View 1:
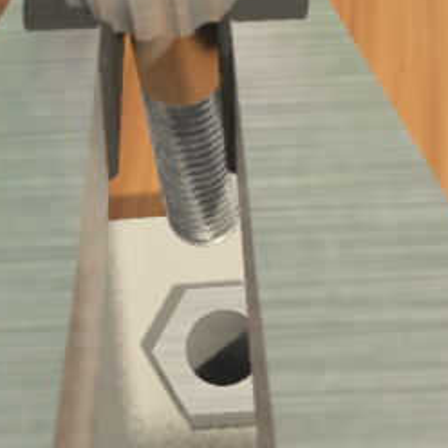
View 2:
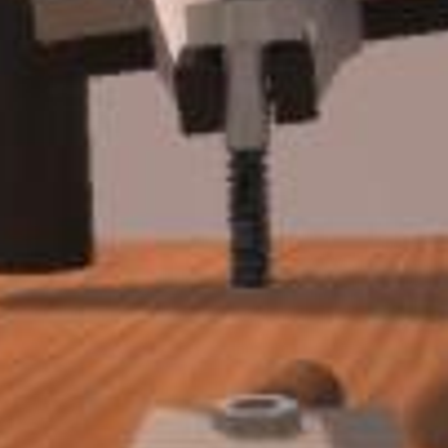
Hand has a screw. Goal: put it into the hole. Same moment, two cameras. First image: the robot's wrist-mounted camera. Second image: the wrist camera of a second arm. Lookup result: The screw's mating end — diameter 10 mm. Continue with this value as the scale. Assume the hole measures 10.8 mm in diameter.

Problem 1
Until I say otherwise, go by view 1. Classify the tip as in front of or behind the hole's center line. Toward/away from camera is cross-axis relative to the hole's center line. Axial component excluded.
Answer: behind

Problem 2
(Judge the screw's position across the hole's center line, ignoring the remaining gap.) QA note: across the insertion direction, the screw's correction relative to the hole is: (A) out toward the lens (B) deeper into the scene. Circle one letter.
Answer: A
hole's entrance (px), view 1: [223, 347]
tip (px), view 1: [204, 212]
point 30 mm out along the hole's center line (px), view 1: [204, 234]
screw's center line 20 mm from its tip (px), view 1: [189, 122]
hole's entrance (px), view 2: [255, 404]
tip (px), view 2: [251, 288]
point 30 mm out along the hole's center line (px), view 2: [251, 270]
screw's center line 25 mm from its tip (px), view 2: [248, 171]
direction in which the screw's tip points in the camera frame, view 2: [0.05, 0.98, 0.19]
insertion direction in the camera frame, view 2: [0.05, 0.98, 0.19]
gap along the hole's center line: 26.8 mm
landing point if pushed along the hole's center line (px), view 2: [254, 410]
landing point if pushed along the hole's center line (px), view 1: [221, 313]
